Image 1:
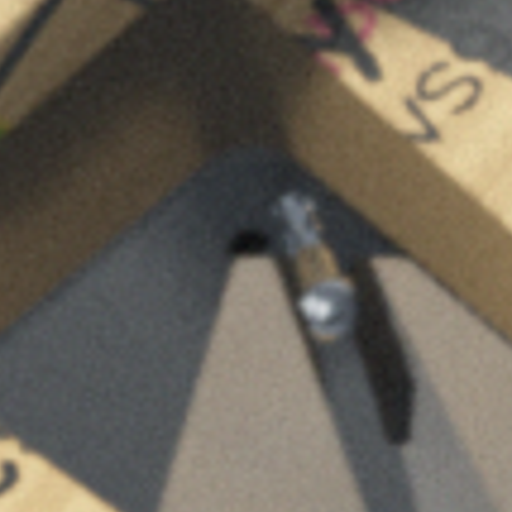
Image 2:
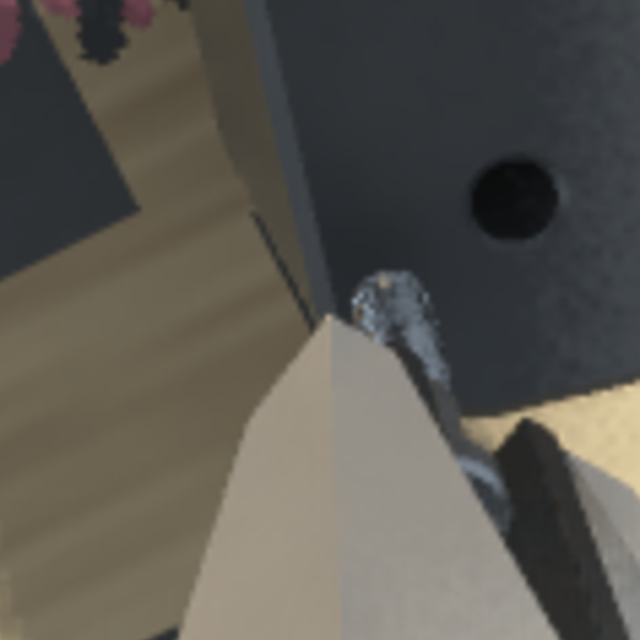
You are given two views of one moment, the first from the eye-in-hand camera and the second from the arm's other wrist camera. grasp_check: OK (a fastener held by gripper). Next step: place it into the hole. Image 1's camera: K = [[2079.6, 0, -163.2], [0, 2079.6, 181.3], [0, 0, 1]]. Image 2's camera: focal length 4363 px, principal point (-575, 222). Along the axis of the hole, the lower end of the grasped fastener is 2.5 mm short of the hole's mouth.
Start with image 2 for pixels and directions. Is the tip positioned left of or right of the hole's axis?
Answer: Left
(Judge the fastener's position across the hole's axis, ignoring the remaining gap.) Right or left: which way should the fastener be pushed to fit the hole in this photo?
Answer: It should be pushed to the right.
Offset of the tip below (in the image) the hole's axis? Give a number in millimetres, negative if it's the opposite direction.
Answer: 3.4
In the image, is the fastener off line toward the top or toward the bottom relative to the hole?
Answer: Toward the bottom
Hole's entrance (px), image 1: (249, 247)
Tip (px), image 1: (293, 209)
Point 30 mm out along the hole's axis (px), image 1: (318, 491)
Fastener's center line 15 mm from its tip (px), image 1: (323, 295)
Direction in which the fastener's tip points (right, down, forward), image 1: [0.05, -0.42, 0.91]
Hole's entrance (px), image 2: (516, 203)
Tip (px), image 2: (389, 303)
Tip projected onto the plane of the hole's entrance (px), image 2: (378, 284)
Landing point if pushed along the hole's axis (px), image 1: (287, 192)
